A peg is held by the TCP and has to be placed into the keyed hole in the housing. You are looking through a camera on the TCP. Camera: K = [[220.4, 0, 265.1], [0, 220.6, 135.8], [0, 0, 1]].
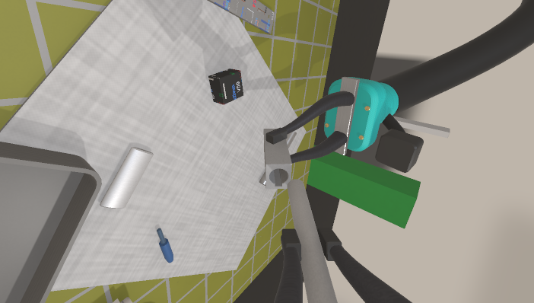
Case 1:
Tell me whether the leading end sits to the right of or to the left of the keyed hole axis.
Right

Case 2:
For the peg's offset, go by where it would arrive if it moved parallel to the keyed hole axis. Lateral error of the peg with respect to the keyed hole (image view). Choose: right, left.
Right

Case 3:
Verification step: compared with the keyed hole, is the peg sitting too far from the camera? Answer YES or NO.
YES
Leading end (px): (295, 185)
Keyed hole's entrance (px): (278, 176)
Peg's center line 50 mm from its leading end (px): (311, 253)
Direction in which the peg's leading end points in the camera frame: [-0.04, -0.47, 0.88]
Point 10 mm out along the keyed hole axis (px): (279, 186)
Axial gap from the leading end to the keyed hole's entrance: 5 mm
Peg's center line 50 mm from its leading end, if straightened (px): (311, 252)
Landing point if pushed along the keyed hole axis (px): (294, 181)
